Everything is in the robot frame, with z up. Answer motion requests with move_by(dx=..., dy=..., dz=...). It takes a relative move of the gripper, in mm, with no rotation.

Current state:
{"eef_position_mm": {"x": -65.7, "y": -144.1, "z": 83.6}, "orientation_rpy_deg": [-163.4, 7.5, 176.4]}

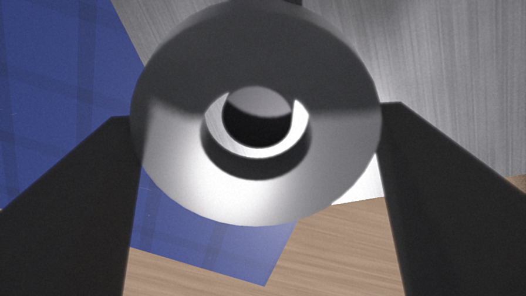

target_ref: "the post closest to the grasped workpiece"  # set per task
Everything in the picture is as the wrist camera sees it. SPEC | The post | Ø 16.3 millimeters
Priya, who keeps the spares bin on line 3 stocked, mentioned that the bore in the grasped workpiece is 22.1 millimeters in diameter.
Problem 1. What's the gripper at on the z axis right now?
83.6 mm

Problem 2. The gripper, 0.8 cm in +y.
move_by(dx=0.0, dy=8.0, dz=0.0)

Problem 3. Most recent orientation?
[-163.4, 7.5, 176.4]
